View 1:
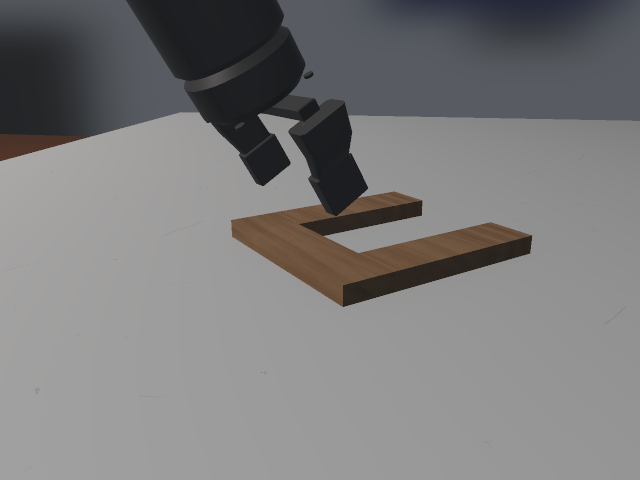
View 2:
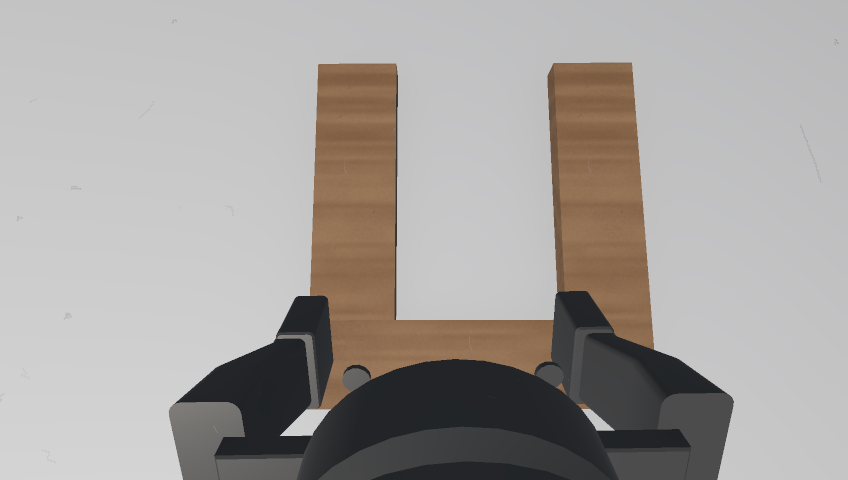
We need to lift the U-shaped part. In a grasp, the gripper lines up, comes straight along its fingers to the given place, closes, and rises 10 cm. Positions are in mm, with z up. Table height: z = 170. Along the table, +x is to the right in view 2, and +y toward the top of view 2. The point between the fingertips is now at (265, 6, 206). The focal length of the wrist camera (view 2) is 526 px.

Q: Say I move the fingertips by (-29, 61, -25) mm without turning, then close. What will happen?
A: It's held firmly, and lifts cleanly.

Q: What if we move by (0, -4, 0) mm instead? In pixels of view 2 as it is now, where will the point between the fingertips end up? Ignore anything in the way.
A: (441, 343)

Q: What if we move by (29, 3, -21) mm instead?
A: (529, 320)

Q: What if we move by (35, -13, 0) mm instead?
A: (564, 373)

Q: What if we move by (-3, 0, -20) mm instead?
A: (431, 328)

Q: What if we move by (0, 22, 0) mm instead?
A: (441, 254)

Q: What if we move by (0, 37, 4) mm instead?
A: (441, 200)
